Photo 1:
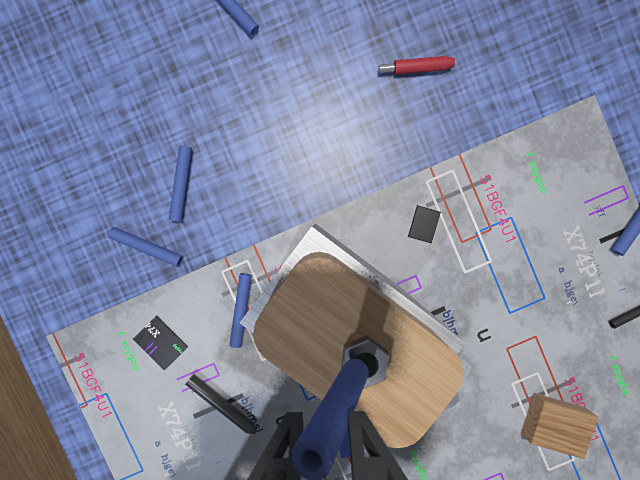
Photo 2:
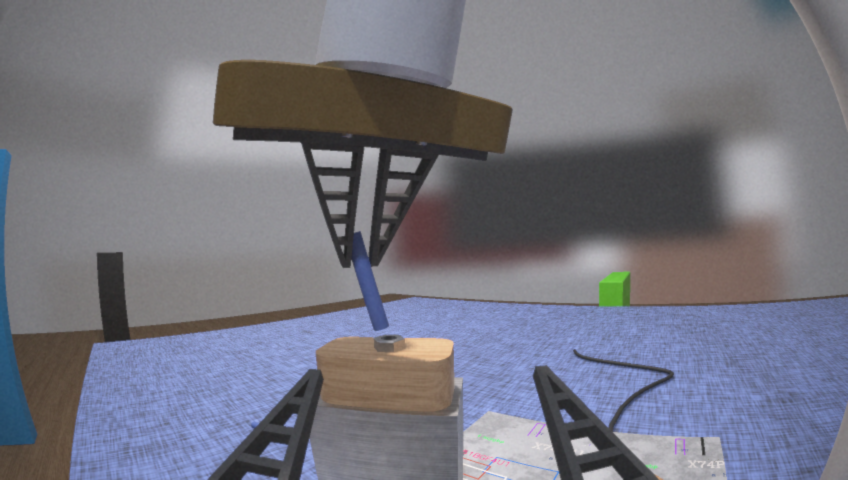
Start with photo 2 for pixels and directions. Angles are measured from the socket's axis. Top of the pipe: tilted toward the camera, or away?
Toward
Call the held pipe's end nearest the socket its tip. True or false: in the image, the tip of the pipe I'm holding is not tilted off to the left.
True
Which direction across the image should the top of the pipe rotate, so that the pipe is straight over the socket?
Right
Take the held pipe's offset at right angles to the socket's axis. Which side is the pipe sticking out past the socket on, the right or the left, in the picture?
left
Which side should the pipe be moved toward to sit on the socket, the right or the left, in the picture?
right
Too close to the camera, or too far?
Too close.
